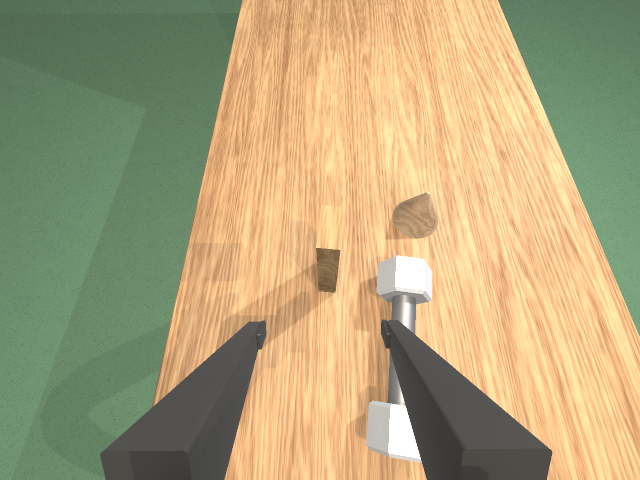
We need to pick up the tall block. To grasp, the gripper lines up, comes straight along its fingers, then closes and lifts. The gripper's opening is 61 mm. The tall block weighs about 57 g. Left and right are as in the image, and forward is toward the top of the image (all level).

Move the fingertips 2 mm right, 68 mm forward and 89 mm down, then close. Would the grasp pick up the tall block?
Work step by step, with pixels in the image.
Open fingertips: (291, 267) and (360, 266)
Their height above the table: 88 mm
Way in: clear.
The fingers overlap it by 1 mm from their tips.
They only catch its edge, so the first finger pushes it aside.
Answer: No.
